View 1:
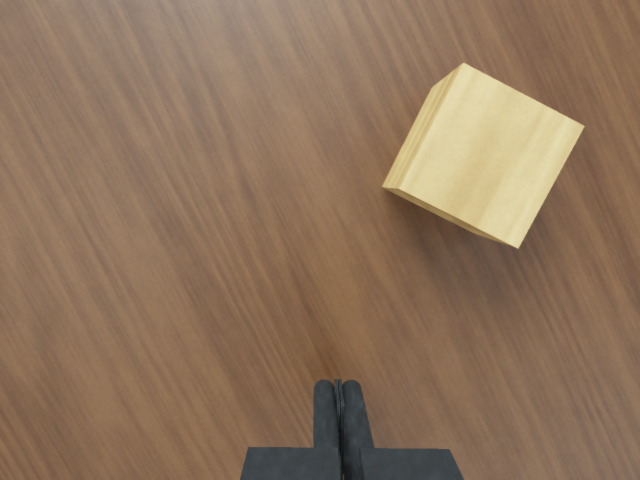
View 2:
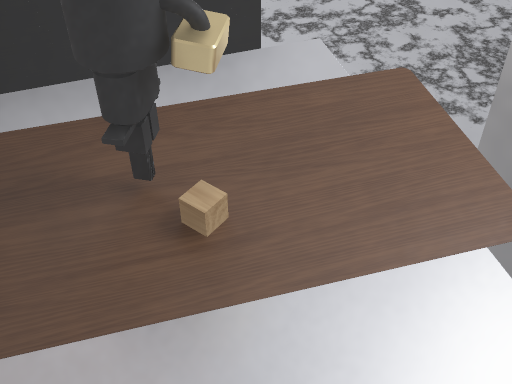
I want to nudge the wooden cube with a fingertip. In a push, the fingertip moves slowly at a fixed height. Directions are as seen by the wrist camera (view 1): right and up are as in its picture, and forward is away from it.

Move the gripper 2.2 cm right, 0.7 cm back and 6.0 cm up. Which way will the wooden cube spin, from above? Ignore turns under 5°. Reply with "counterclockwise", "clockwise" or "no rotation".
clockwise

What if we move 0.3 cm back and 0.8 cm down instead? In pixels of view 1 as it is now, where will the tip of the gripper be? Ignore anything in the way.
(337, 448)
